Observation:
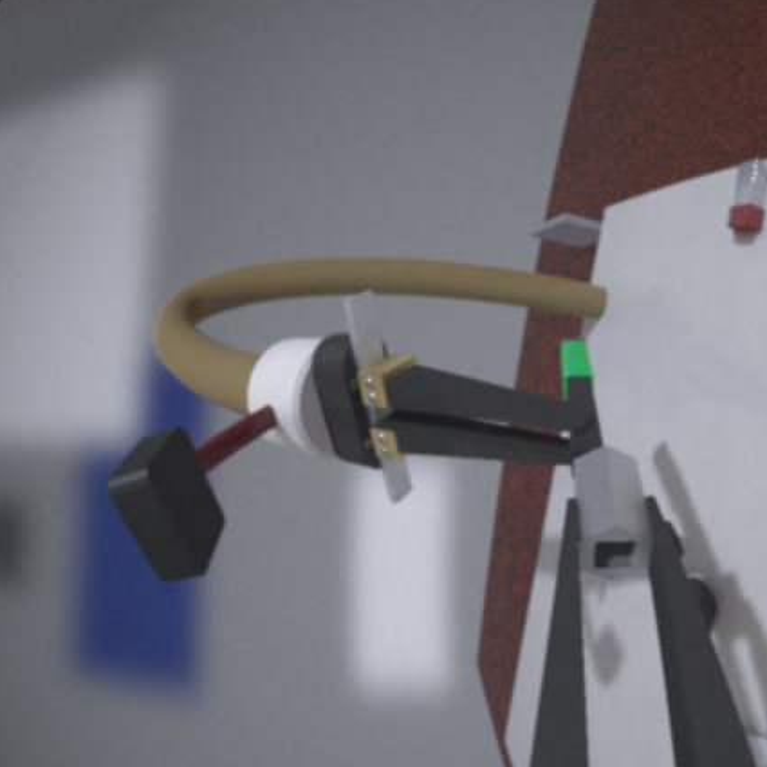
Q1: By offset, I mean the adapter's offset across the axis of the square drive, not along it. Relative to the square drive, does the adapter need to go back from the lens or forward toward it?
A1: Forward toward the lens, 2.8 mm.

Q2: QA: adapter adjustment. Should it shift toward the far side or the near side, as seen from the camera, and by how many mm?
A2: Near side, 2.8 mm

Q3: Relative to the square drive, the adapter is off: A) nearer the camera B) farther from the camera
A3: B

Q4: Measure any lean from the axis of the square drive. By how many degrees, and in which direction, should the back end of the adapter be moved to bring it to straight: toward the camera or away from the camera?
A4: 6°, toward the camera

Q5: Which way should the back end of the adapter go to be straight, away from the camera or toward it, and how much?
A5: Toward the camera, 6 degrees.

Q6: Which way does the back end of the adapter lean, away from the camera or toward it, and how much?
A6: Away from the camera, 6 degrees.

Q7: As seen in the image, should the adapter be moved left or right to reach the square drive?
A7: Left

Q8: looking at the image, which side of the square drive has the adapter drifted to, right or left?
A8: right
